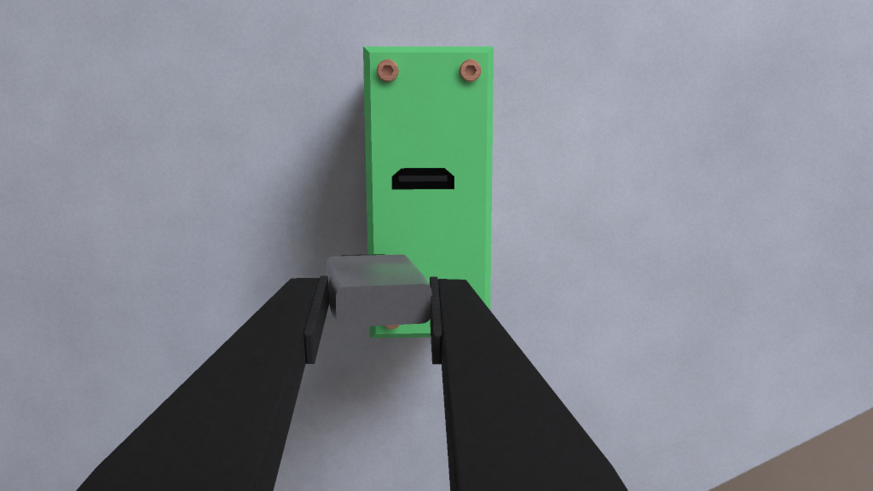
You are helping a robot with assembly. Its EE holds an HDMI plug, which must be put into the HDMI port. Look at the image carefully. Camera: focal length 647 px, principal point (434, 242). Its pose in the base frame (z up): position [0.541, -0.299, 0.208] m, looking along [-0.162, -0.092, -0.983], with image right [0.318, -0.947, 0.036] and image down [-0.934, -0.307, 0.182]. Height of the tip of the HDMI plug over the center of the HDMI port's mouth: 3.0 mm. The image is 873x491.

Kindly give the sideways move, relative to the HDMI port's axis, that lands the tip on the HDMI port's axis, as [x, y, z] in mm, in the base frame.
[22.7, -7.1, 0.0]
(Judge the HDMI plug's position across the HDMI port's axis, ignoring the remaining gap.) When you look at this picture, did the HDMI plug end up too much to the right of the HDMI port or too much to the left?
left
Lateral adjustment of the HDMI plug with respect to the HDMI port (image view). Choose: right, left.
Right
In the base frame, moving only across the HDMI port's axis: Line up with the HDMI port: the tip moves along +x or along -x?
+x
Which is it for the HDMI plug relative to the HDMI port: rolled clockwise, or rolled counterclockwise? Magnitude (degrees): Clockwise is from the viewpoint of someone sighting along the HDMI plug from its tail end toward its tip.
1° clockwise
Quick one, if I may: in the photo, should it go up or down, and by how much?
Up, 19 mm
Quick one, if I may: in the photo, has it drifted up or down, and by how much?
Down, 19 mm
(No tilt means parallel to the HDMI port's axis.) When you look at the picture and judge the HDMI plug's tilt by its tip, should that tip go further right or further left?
The tip should go further right.
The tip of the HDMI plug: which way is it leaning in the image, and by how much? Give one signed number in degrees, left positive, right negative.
10°
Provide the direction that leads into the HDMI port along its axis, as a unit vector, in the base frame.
[0.00, 0.00, -1.00]
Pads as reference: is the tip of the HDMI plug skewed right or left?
left
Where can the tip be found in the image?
(363, 263)
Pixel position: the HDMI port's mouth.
(423, 178)
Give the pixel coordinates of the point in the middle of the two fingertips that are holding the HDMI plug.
(379, 289)
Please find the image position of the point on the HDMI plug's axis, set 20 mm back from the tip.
(373, 285)
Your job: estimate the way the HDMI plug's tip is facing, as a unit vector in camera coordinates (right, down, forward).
[-0.21, -0.18, 0.96]
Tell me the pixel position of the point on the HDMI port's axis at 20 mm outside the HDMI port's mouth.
(424, 187)
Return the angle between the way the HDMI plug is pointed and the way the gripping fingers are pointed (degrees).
16
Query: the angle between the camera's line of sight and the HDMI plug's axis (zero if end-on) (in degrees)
14
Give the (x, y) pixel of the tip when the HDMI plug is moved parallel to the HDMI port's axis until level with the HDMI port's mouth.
(364, 261)
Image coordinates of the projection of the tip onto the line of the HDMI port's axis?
(423, 179)
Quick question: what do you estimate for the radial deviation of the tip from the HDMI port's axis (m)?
0.024
